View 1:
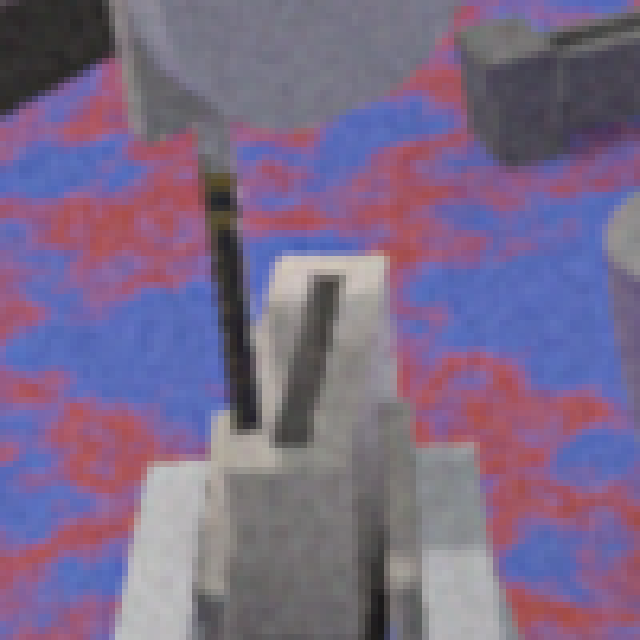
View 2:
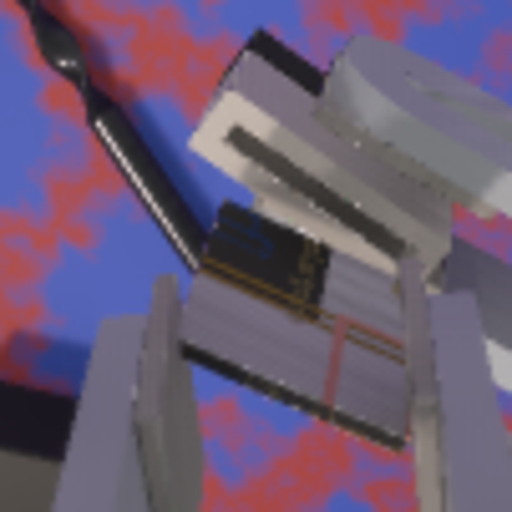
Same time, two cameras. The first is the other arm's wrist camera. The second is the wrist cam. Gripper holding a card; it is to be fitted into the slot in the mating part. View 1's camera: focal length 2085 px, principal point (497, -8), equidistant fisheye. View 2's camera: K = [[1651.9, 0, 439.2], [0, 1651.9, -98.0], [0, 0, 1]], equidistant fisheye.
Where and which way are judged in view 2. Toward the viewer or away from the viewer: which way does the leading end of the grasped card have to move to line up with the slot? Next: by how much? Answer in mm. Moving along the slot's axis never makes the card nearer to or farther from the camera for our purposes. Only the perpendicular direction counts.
5 mm toward
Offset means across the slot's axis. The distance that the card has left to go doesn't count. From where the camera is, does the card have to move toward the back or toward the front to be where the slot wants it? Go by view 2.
front
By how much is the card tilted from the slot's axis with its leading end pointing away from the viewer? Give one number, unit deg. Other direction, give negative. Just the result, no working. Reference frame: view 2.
0
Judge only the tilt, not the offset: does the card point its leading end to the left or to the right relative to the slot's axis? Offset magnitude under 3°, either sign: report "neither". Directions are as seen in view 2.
neither
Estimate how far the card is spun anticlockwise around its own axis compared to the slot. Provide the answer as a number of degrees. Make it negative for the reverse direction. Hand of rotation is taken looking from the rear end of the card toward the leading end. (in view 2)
11
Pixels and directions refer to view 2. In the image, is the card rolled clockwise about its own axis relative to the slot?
No
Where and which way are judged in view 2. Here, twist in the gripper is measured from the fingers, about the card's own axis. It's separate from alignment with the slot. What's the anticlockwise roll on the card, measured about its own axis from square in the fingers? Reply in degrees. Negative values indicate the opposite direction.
-30
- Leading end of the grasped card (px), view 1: (241, 343)
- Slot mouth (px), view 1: (309, 353)
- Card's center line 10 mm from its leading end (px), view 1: (225, 213)
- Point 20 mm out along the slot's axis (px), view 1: (283, 92)
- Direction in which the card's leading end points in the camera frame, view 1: [0.05, 0.93, 0.35]
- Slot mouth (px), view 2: (320, 196)
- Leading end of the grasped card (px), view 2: (320, 250)
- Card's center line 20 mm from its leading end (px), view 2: (302, 336)
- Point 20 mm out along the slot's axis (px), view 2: (299, 274)
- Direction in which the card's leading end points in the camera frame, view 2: [0.02, -0.23, 0.97]
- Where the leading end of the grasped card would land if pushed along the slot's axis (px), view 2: (323, 239)
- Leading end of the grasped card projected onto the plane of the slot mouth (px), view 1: (245, 378)
